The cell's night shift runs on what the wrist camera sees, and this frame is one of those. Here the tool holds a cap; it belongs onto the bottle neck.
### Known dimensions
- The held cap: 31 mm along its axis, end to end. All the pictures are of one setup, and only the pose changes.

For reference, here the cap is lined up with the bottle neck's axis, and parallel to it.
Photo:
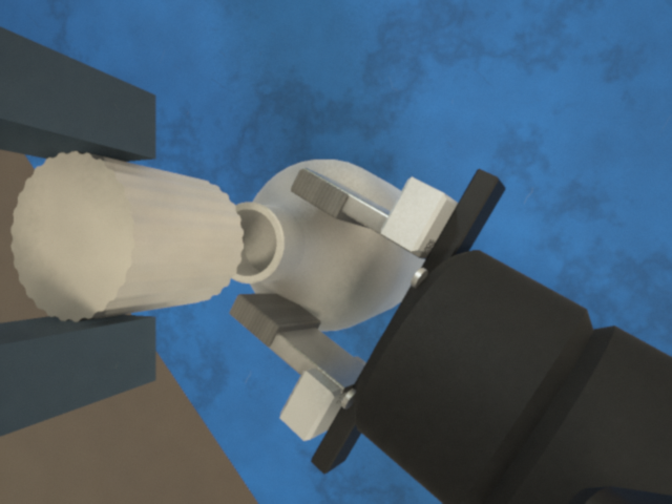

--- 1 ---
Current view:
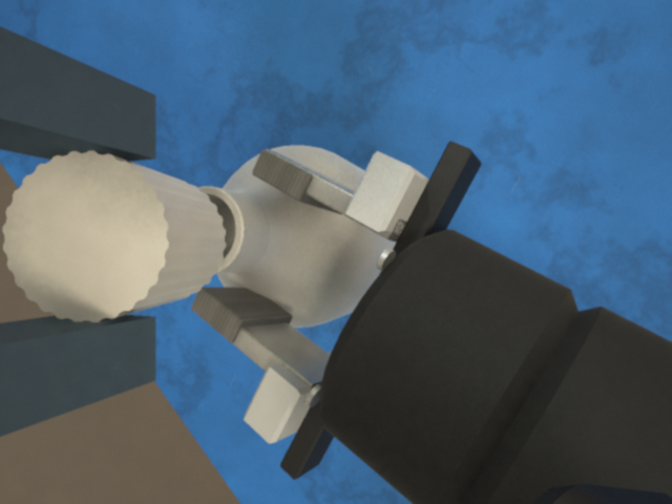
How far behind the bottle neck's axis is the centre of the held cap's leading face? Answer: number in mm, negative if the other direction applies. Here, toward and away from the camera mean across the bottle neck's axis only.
1.2
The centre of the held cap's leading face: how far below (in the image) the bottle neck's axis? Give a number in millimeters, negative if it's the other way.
2.9
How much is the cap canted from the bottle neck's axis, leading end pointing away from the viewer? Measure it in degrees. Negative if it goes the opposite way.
17
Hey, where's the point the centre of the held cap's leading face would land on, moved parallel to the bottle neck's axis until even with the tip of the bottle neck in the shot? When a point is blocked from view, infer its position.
(200, 241)

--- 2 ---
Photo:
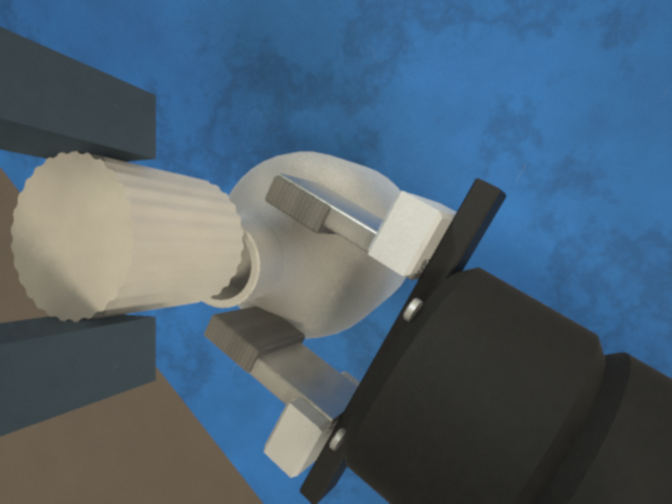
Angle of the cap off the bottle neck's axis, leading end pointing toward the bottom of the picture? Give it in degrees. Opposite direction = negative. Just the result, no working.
5
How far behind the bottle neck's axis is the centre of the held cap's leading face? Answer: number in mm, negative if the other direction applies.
0.4
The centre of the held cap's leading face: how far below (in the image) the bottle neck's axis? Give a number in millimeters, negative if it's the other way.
-6.2
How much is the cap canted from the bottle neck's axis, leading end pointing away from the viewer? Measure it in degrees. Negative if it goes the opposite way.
-1
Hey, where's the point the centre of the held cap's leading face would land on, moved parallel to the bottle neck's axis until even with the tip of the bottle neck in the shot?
(212, 238)

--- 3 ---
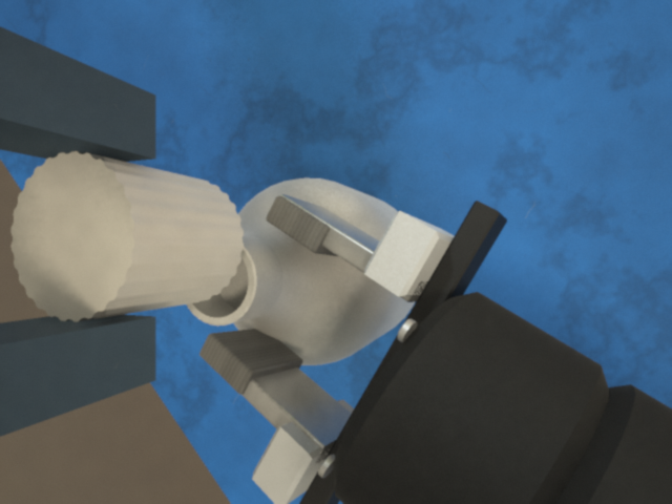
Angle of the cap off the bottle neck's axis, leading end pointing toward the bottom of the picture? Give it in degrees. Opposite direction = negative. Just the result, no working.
0
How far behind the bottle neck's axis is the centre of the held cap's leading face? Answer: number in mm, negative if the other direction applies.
0.2
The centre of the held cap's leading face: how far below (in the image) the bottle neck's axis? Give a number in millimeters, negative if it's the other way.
-9.6
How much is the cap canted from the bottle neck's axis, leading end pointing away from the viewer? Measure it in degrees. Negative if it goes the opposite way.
0
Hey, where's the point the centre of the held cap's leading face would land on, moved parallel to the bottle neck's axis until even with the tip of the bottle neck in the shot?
(214, 241)

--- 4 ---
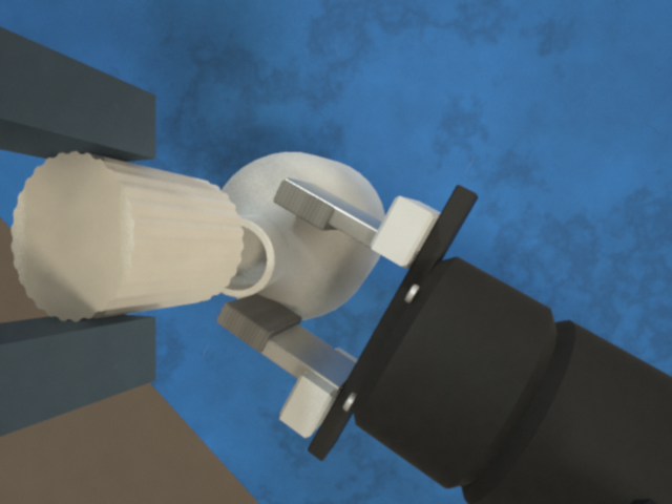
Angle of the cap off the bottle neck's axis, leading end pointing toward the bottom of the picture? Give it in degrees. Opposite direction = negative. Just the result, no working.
10
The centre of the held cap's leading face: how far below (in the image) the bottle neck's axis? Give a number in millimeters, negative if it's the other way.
-7.4
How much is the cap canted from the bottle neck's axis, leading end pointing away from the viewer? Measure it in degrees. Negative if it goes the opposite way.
-7
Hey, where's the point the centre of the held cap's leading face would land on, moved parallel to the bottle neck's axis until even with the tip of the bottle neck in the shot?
(233, 231)

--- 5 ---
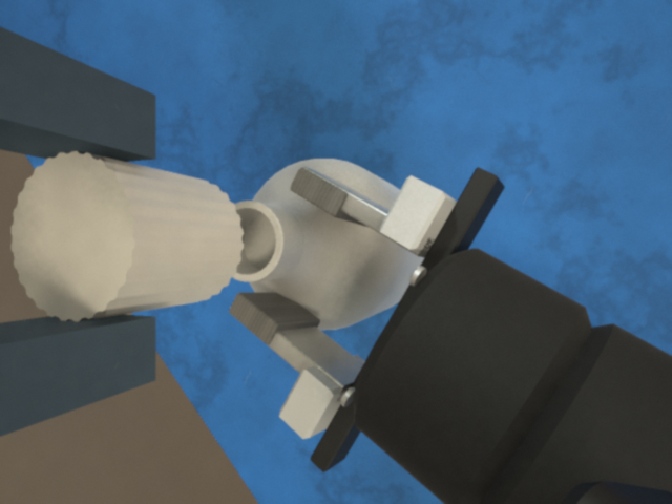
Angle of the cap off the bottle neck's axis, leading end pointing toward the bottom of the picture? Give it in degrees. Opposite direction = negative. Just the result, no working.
0
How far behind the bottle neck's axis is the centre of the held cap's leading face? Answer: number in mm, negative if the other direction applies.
-0.2
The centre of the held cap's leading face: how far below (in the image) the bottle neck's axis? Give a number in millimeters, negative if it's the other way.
0.3
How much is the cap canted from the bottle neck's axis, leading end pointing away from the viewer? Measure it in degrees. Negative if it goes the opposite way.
0
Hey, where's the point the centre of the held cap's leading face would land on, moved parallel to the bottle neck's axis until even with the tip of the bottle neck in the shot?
(246, 242)

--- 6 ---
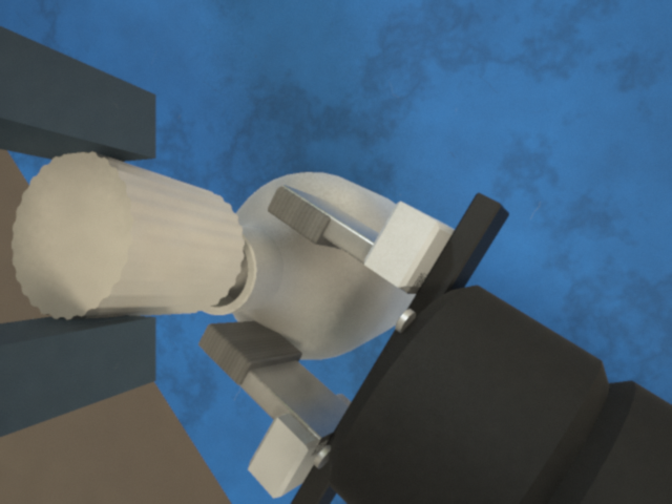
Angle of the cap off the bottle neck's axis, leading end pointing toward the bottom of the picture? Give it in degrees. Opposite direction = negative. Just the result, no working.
4
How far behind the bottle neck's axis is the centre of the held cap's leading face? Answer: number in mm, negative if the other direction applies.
0.0
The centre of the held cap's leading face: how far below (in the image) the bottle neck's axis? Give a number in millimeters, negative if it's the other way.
-4.5
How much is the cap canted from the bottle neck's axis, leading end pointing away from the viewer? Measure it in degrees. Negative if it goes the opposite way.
0
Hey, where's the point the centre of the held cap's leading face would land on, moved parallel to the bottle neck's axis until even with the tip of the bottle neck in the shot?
(215, 251)

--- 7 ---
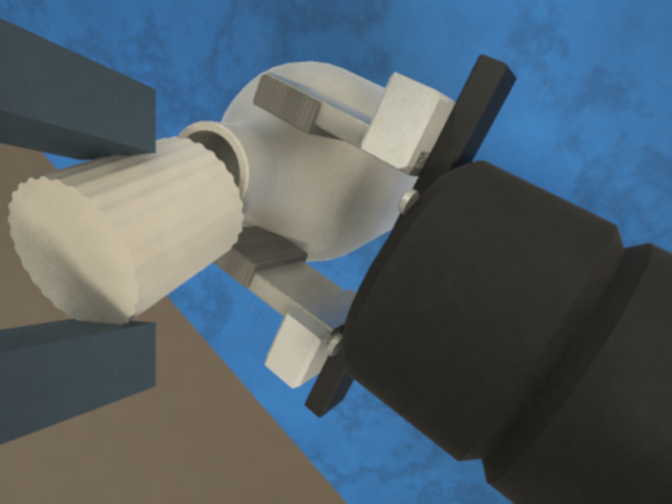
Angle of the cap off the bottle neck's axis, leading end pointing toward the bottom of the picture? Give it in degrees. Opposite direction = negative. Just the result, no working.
-13
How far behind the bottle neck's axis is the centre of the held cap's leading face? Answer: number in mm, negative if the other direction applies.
0.9
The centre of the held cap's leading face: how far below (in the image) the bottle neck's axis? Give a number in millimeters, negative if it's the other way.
6.2
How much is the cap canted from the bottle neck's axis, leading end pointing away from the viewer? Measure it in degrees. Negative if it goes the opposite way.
-2
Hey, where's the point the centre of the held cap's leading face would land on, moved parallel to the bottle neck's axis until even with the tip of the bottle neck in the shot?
(206, 198)
